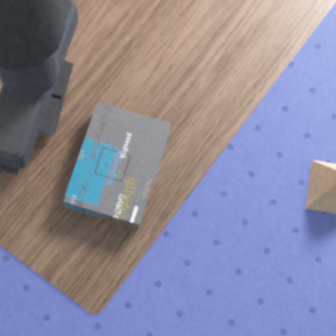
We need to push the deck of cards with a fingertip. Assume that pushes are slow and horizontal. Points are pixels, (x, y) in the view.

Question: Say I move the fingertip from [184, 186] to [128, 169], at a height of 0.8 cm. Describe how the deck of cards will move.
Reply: It slides along with almost no turn.
